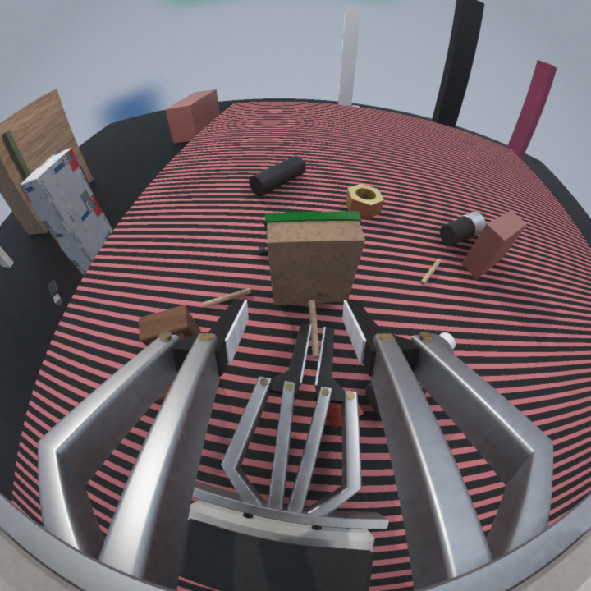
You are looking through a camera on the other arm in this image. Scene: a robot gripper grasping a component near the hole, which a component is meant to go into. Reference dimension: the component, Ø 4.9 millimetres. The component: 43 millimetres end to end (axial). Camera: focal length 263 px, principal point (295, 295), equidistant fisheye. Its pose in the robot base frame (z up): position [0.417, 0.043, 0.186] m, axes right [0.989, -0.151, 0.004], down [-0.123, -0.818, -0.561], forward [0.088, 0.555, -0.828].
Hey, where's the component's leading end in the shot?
(311, 302)

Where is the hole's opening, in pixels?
(320, 294)

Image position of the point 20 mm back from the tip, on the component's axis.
(313, 326)

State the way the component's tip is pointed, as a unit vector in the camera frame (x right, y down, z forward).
[-0.04, -0.79, 0.62]

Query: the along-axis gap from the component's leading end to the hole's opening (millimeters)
5.6

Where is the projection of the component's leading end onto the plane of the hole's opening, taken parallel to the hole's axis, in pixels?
(310, 295)

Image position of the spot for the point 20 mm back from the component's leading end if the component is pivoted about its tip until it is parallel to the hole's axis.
(314, 327)

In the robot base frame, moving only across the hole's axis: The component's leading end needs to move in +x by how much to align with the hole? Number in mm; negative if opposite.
6.7

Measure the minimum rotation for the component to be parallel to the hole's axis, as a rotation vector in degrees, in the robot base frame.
[4, 0, 1]

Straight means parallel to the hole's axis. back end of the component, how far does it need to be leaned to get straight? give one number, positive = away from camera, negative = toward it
+4°

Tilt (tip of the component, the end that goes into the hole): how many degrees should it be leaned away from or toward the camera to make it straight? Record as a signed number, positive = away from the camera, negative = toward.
-4°

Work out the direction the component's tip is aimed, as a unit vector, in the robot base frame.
[0.11, 0.99, -0.07]

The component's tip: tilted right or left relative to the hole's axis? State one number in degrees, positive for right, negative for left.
0
